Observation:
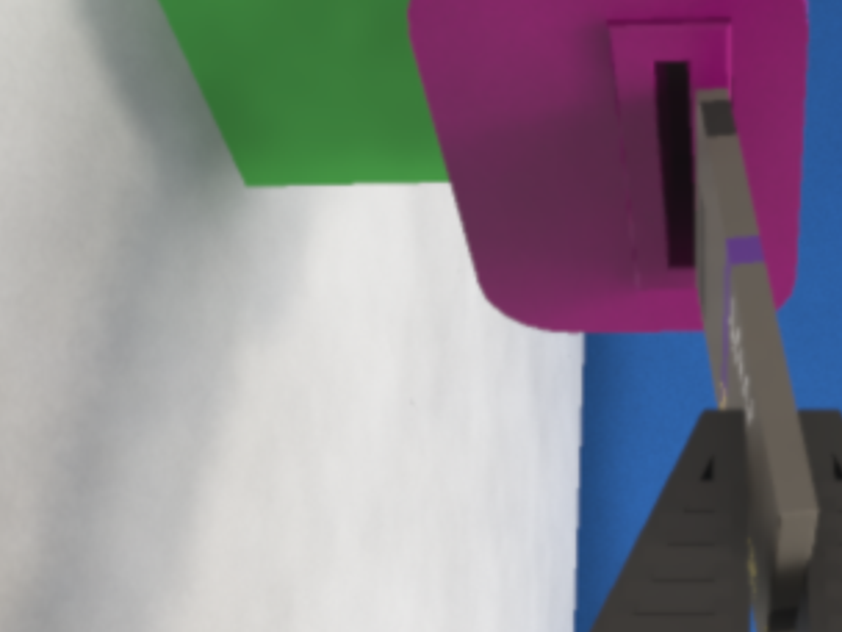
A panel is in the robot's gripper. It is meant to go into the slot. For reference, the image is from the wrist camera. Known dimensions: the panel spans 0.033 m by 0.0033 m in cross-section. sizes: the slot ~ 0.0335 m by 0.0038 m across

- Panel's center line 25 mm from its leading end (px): (742, 362)
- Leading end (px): (710, 196)
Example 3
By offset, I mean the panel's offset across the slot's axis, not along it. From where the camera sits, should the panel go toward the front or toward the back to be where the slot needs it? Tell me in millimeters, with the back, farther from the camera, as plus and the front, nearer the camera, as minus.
-2.1 mm
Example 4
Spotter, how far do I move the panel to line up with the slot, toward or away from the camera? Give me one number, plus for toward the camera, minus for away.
+2.1 mm
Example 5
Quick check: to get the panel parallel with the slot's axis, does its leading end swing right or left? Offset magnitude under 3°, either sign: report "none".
Right
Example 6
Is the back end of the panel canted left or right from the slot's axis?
Right
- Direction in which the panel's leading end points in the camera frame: [-0.13, -0.82, 0.56]
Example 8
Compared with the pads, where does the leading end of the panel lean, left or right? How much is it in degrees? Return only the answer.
8° left
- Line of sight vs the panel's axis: 46°
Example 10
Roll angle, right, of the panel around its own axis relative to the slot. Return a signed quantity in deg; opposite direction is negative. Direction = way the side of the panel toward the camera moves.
2
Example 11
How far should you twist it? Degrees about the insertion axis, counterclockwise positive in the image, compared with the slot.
+2
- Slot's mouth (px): (678, 175)
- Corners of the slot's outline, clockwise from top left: (653, 62), (688, 61), (698, 268), (669, 268)
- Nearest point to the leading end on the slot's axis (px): (677, 183)
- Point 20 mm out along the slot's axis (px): (675, 305)
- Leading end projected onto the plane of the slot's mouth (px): (710, 188)
